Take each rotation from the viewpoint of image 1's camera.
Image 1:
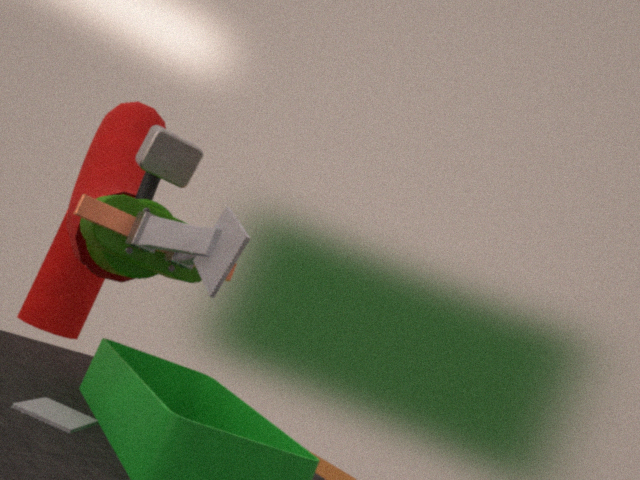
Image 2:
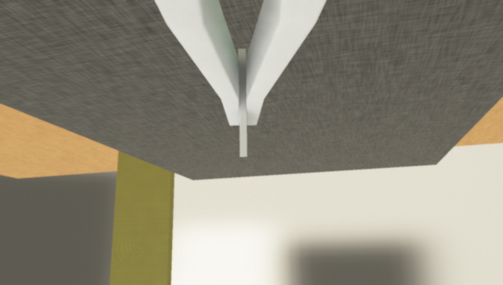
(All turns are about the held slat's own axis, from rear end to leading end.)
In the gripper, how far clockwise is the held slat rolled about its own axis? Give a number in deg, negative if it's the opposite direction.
0
